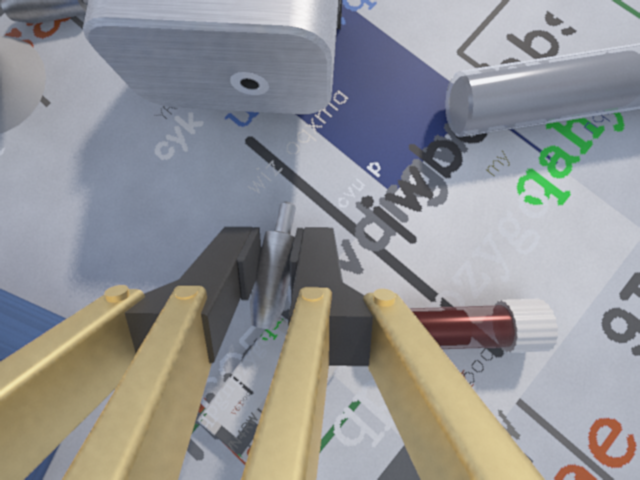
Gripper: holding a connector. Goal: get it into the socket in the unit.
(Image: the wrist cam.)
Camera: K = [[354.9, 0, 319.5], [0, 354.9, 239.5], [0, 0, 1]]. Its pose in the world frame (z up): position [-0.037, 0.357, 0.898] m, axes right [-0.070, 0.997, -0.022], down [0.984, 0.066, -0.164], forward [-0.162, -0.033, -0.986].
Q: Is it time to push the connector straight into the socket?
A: No. Swing the connector's tail end 7° right, pivoting on its tip. Move the connector 15 mm left and 16 mm closer to the camera. Then push it straight in.

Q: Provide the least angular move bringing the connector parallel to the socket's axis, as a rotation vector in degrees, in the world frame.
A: [0, 0, 7]

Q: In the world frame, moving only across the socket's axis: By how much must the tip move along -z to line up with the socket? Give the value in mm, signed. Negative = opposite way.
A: -19

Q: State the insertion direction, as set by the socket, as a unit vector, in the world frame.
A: [-1.00, 0.00, 0.00]

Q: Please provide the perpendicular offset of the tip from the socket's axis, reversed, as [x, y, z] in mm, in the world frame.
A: [0.0, -11.9, 19.0]

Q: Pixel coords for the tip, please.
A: (288, 203)

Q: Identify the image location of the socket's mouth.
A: (249, 84)

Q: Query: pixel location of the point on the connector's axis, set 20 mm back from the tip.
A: (276, 262)

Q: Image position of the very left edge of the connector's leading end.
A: (282, 202)

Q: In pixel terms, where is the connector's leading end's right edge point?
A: (294, 204)

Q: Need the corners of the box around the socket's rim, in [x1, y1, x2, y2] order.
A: [239, 78, 259, 89]

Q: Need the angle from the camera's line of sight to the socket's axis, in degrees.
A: 58

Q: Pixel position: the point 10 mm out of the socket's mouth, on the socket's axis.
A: (246, 115)

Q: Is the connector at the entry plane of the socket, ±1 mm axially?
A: No

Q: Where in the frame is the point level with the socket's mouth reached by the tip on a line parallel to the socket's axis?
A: (295, 118)

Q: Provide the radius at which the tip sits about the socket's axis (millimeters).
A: 22
